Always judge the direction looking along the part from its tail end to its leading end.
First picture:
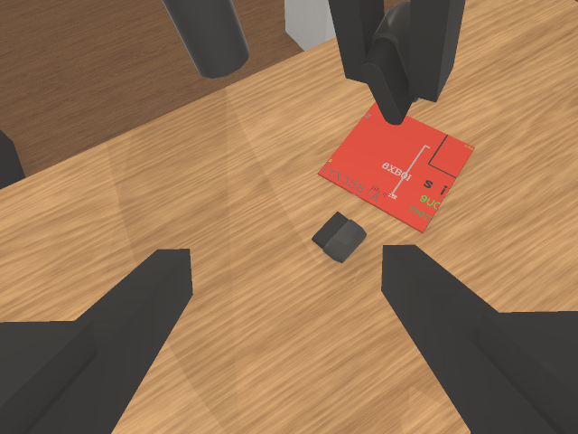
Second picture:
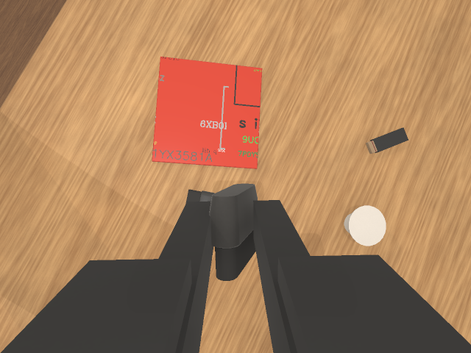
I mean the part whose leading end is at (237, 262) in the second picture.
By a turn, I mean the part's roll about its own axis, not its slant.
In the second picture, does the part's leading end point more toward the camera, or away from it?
away
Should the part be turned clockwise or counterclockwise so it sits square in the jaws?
counterclockwise
